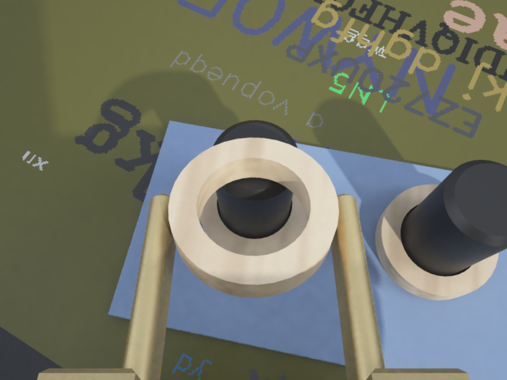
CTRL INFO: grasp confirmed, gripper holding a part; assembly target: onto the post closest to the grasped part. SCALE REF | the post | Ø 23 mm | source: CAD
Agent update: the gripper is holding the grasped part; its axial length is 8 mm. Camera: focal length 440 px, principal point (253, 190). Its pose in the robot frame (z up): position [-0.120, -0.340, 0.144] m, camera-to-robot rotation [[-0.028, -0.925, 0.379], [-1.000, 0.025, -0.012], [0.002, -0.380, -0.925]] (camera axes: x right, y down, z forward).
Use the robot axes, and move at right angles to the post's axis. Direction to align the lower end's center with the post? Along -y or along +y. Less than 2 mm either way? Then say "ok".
ok
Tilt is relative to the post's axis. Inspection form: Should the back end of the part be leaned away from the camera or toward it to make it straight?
The back end should be leaned 10.5° toward the camera.
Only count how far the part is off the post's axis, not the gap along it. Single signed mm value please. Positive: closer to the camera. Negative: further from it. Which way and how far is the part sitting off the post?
19
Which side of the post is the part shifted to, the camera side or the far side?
The camera side, 19 mm.
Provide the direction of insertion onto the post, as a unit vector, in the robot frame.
[0.00, 0.00, -1.00]
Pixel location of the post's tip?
(255, 155)
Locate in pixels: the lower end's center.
(253, 221)
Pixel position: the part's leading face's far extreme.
(254, 157)
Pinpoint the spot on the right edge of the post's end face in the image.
(292, 155)
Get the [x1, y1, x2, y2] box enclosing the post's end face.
[217, 122, 292, 189]
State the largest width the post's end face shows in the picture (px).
75
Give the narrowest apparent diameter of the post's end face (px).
67
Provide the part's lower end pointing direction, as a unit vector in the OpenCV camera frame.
[0.00, 0.54, 0.84]
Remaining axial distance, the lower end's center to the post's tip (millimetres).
3 mm
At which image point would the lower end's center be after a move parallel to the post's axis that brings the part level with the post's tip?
(253, 225)
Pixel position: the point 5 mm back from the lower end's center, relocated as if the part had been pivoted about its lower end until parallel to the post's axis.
(253, 214)
